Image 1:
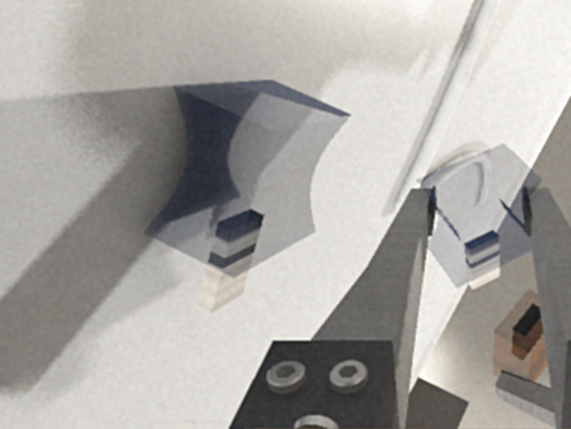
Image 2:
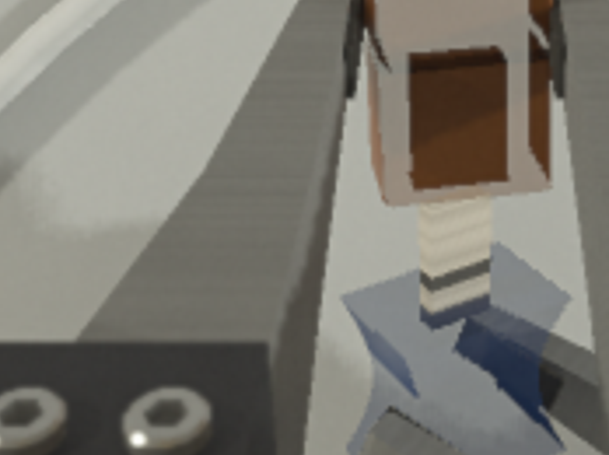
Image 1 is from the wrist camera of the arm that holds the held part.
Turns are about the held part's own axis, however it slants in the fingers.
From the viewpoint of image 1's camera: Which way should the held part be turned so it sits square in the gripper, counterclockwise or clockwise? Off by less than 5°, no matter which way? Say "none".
clockwise

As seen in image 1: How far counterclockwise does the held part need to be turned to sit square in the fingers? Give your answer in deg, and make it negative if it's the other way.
-31
